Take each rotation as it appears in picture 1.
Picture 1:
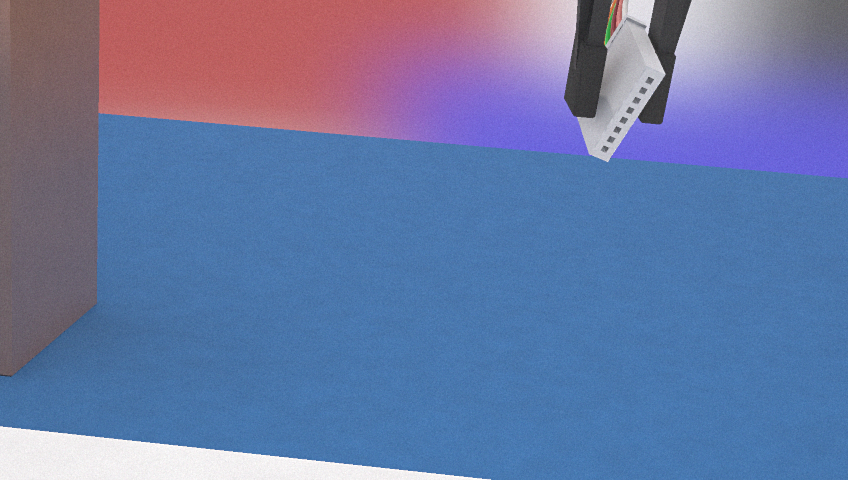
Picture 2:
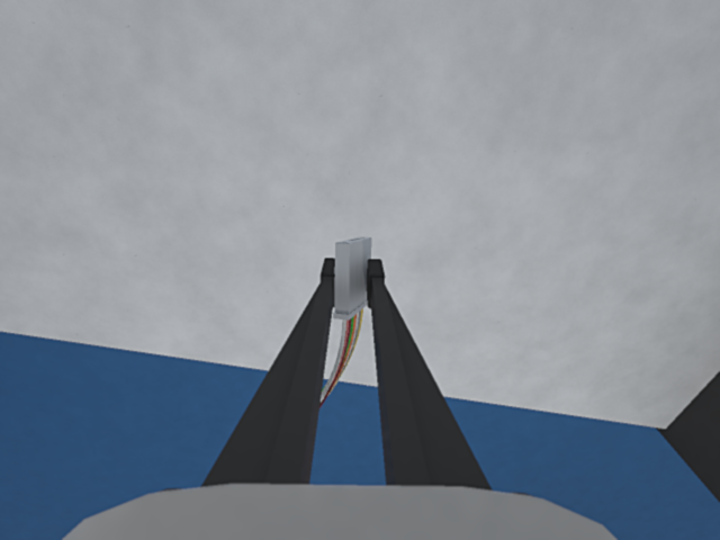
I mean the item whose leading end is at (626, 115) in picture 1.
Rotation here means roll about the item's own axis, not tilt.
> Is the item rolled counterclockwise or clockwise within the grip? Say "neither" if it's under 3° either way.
clockwise
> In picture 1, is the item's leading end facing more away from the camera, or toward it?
toward
